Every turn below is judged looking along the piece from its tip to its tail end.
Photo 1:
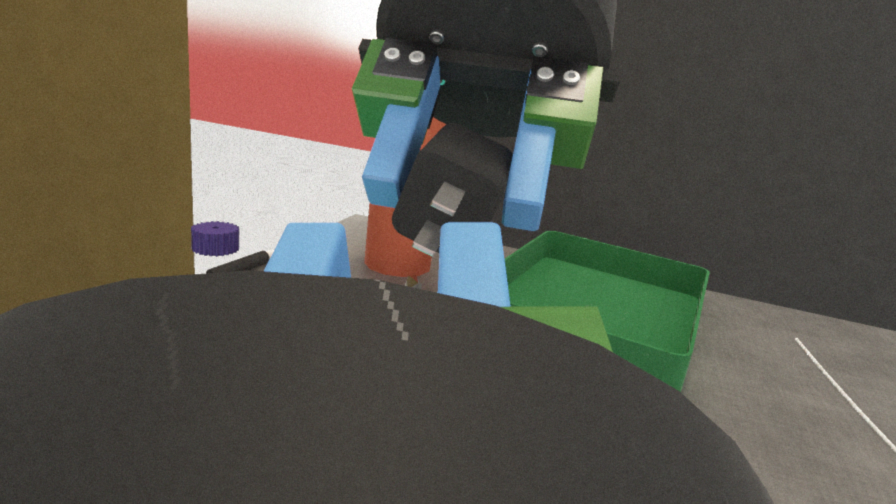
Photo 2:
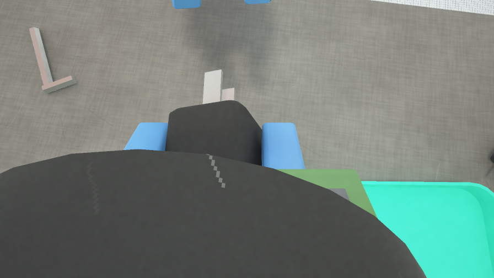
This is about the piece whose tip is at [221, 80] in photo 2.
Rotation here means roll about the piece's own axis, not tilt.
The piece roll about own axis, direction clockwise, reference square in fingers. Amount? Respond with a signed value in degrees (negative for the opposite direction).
18

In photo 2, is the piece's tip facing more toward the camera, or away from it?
away

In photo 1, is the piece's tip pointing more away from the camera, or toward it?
toward
